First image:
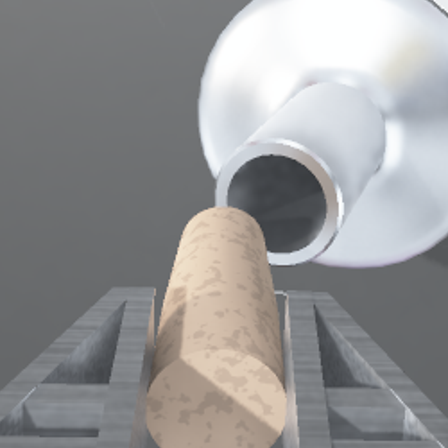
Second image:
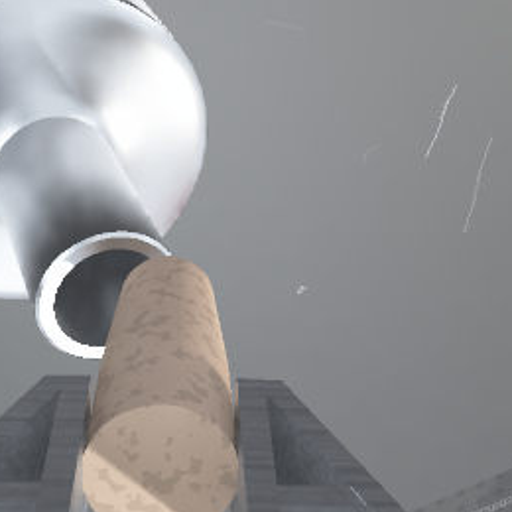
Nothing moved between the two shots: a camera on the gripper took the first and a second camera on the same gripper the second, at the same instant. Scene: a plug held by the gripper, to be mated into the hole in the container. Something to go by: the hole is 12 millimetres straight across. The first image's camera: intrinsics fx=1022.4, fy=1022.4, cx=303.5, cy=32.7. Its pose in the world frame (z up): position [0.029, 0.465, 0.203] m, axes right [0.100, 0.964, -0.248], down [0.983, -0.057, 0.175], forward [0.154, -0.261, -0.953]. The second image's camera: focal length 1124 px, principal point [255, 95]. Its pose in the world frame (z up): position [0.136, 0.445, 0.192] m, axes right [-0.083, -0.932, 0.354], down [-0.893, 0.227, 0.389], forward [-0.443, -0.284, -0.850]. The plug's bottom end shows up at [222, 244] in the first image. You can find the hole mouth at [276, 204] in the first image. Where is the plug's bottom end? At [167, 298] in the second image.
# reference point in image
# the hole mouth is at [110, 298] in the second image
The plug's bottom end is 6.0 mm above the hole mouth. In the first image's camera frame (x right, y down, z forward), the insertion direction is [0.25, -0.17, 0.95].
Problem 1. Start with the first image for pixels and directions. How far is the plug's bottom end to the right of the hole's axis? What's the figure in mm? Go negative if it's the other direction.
-4.5
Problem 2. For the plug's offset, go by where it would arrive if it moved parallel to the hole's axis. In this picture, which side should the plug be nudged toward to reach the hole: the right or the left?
It should be nudged toward the right.
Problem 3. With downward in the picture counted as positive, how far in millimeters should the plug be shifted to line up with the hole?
-2.9 mm
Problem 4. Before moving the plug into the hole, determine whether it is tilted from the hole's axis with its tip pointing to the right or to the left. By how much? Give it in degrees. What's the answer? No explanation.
Left, 17°
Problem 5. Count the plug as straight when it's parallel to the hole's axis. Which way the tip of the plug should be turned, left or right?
It should be turned to the right.
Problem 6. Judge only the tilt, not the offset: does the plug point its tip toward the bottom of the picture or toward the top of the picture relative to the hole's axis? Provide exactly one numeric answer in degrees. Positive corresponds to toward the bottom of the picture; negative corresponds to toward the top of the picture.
-7
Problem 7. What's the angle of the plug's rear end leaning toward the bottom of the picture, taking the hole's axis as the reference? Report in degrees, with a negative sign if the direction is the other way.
+7
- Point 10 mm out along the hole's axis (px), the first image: [250, 236]
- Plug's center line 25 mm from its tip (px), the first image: [217, 384]
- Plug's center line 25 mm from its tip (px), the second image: [161, 446]
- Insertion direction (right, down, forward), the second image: [-0.35, -0.39, 0.85]
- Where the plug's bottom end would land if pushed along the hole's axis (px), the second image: [150, 267]
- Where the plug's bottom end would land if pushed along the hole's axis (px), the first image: [239, 225]
